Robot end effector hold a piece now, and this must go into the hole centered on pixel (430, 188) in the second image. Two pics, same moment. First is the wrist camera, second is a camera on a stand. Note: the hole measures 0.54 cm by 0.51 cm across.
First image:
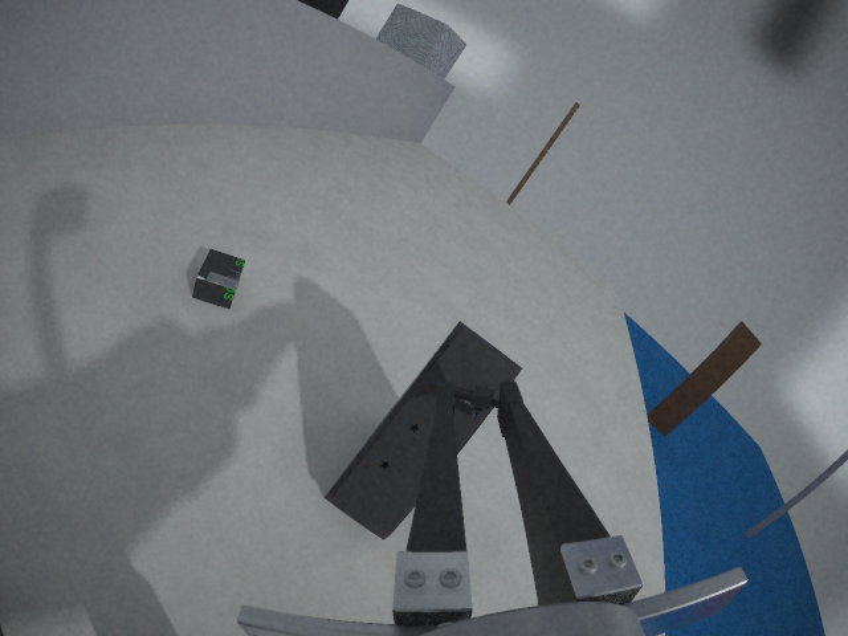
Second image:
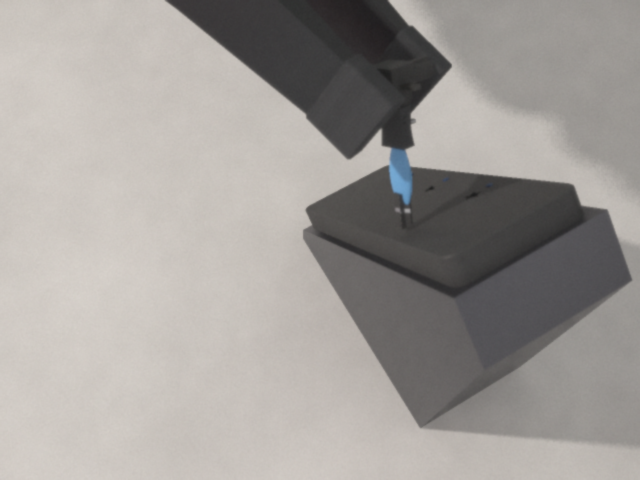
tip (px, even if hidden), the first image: [474, 413]
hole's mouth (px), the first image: [414, 428]
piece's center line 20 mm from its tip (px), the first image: [477, 407]
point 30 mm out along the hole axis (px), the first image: [412, 440]
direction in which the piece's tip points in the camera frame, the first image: [0.04, 0.39, 0.92]
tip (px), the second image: [405, 226]
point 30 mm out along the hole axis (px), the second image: [393, 99]
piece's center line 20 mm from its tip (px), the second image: [398, 156]
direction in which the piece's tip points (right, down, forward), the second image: [0.13, 0.90, 0.41]
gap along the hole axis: 1.1 mm
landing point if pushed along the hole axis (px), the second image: [407, 229]
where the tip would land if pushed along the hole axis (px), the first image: [474, 413]
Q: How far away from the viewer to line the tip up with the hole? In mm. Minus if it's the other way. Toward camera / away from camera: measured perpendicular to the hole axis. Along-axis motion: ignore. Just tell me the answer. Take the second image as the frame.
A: 31.4
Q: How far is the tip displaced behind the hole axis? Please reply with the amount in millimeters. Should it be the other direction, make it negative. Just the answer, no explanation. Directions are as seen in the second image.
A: -31.4
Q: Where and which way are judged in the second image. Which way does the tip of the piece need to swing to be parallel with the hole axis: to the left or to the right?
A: right
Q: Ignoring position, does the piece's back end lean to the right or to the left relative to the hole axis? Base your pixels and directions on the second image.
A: right
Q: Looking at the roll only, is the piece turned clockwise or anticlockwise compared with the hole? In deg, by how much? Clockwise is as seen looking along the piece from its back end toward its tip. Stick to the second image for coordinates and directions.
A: Can't tell exactly from this view: probably between 6° anticlockwise and 36° anticlockwise. I'd look again from closer, or from another side.
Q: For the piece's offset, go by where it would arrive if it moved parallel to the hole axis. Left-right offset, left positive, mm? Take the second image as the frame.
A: 10.9 mm
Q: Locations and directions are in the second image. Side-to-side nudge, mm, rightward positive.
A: 10.9 mm
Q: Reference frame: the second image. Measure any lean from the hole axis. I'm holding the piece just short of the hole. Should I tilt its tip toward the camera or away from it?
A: Toward the camera.
